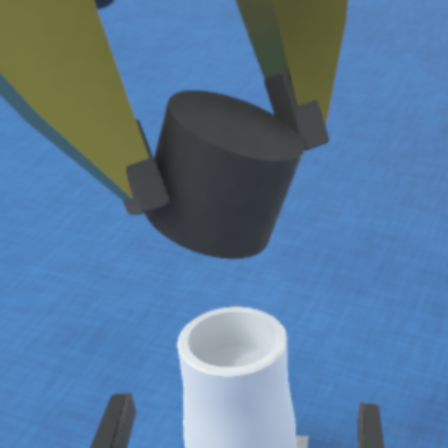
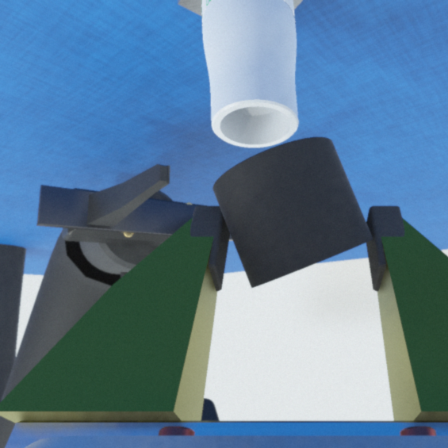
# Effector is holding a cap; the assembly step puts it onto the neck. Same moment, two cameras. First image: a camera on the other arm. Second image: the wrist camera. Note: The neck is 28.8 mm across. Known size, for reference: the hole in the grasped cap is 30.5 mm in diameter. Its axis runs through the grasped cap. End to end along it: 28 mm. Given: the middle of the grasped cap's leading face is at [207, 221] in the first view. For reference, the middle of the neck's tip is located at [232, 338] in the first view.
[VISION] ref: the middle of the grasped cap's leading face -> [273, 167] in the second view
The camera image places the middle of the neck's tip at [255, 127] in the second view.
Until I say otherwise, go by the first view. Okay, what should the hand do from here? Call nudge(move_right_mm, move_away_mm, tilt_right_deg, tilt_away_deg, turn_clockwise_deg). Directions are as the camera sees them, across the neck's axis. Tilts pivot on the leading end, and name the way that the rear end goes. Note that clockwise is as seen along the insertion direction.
nudge(3.8, -19.8, -20, 2, 0)

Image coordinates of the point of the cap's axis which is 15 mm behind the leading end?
[223, 170]

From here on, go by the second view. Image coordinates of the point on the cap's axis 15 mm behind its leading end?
[294, 218]

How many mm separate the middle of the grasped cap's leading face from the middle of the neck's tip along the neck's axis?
24.3 mm

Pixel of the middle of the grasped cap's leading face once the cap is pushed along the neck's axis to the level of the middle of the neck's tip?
[267, 89]

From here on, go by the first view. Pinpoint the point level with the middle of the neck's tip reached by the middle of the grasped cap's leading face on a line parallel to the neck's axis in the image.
[214, 296]
